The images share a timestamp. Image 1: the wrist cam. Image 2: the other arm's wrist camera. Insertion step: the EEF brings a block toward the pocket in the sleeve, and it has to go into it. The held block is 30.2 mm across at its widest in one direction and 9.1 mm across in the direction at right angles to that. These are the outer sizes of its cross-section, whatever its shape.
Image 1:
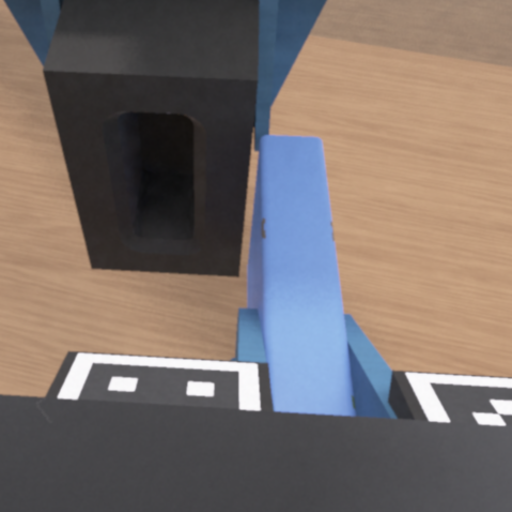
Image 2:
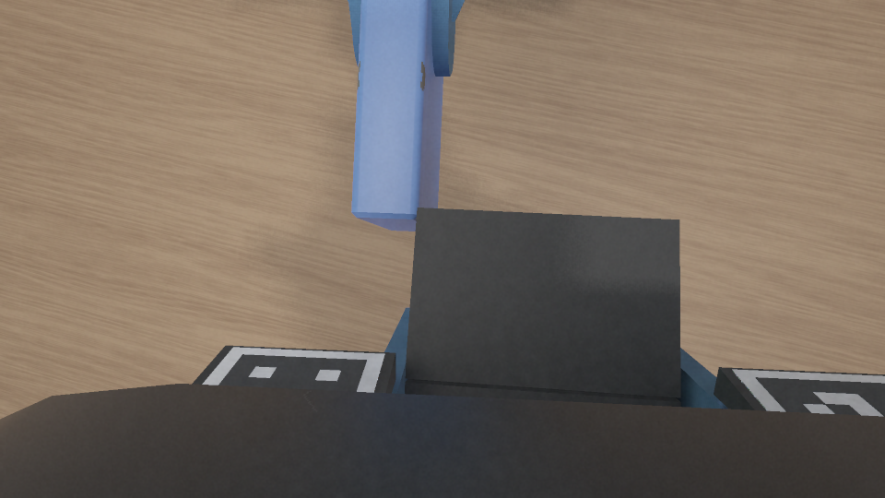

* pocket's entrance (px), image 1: (158, 192)
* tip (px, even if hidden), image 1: (281, 207)
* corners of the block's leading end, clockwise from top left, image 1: (264, 135), (317, 137), (294, 267), (251, 265)
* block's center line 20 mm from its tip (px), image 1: (286, 307)
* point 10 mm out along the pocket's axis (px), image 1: (152, 242)
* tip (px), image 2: (400, 225)
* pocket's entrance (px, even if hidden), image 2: (527, 250)
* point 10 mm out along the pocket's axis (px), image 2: (530, 188)
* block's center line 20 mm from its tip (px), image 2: (406, 99)
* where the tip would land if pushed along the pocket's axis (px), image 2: (399, 242)
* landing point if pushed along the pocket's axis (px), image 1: (281, 194)
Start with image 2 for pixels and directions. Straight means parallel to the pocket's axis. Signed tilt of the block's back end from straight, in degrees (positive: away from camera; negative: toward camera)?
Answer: -8.1°
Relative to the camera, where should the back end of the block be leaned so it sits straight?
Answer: Away from the camera
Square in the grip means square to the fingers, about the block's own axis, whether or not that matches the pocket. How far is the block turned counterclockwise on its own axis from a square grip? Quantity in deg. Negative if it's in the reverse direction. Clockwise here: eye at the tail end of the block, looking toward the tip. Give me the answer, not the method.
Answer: 0.0
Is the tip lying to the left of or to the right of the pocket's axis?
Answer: left
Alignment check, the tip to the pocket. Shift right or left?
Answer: right
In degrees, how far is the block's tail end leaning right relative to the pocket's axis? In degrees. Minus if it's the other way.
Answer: -1.0
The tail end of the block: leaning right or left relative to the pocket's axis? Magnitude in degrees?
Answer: 1.0 deg left
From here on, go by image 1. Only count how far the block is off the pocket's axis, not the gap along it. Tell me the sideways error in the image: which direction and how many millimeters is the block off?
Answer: Right, 20.1 mm
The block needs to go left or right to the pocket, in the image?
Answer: Left
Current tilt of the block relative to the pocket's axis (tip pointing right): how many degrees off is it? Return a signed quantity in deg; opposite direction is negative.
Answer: -0.6
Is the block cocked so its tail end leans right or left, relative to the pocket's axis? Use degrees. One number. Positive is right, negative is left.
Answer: +0.6
